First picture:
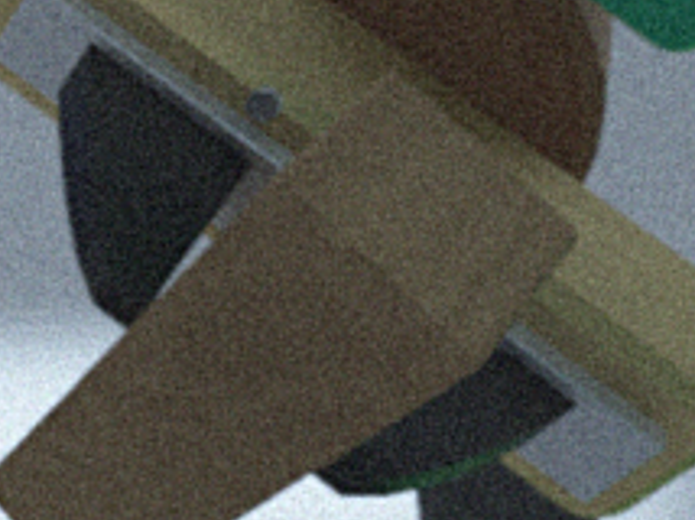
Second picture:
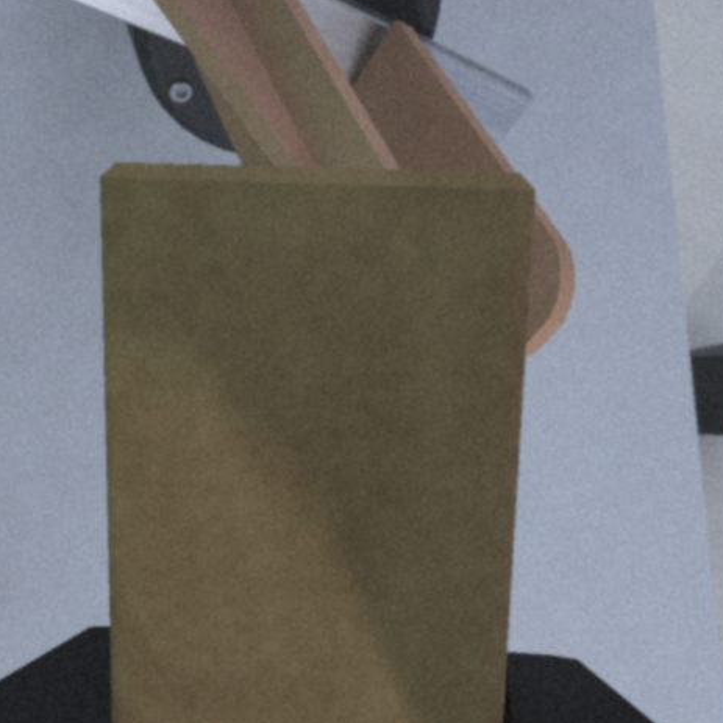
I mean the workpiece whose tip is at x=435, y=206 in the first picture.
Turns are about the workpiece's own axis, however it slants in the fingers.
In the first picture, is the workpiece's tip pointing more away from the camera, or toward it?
toward
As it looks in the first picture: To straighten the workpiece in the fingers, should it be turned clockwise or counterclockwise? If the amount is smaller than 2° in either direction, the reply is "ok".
counterclockwise
